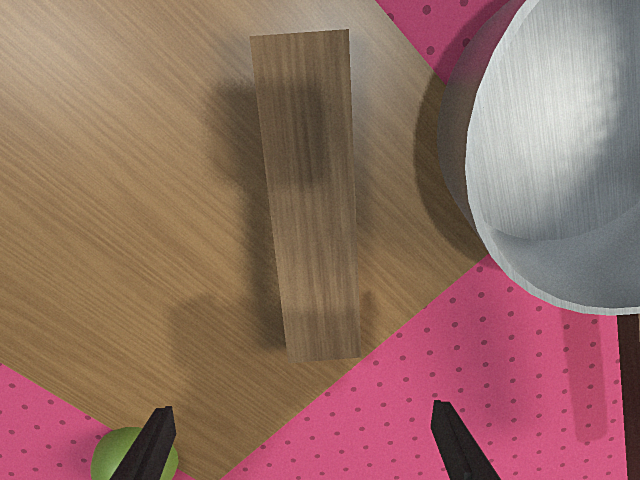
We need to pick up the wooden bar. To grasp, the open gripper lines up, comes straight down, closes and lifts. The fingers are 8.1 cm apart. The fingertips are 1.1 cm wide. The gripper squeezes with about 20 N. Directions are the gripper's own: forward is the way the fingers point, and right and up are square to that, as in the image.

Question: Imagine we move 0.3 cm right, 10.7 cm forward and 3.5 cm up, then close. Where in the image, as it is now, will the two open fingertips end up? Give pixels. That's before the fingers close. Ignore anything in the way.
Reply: (233, 211) and (384, 211)

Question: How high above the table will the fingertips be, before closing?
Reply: 0.2 cm

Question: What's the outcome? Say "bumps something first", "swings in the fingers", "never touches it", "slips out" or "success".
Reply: success
